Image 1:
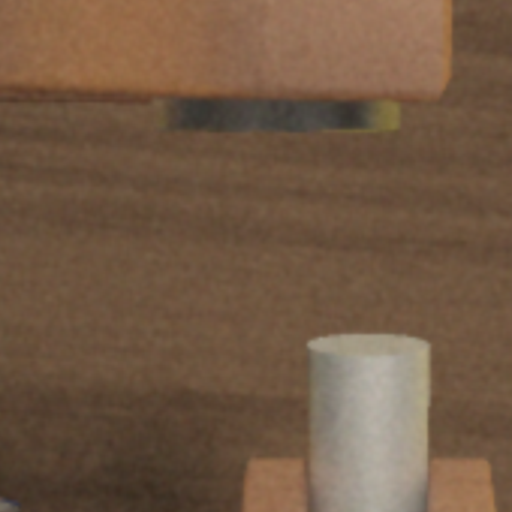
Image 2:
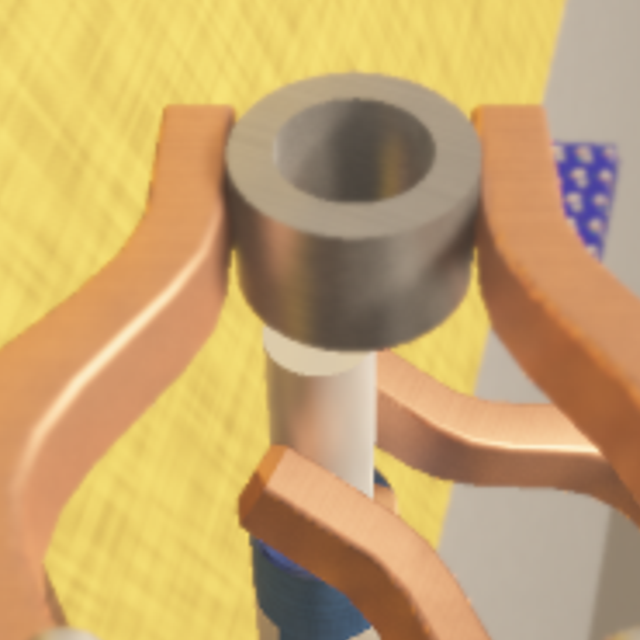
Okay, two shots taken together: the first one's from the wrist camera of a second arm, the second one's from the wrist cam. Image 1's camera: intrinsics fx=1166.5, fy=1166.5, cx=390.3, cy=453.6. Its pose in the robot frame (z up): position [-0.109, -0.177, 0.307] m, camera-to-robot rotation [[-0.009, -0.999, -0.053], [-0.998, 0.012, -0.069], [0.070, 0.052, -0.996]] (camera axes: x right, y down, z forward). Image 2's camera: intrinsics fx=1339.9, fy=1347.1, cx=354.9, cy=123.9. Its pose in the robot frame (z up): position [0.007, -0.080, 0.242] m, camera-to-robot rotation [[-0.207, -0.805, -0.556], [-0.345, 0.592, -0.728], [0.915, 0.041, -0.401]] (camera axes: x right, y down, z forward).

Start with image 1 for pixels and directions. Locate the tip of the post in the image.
(368, 344)
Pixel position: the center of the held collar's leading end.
(277, 131)
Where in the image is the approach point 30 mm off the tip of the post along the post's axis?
(368, 68)
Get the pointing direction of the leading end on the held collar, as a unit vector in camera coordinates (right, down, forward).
[-0.01, 0.96, 0.27]
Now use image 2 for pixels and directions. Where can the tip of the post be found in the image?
(319, 331)
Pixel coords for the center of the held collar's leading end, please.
(354, 264)
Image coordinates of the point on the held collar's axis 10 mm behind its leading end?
(354, 193)
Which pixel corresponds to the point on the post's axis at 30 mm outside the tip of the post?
(315, 143)
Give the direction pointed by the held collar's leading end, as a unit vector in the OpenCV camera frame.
[0.00, 0.78, 0.63]
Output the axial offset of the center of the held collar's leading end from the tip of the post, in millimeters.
23.5
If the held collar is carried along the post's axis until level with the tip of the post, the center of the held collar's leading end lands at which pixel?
(353, 408)
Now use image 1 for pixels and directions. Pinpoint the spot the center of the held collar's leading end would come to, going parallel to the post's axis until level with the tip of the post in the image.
(282, 358)
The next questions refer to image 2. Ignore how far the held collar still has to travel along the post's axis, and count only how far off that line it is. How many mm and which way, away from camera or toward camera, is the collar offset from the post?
11.9 mm toward the camera.
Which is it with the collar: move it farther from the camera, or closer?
Move it farther from the camera, 11.9 mm.
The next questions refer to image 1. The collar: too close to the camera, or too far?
Too close
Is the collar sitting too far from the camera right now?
No
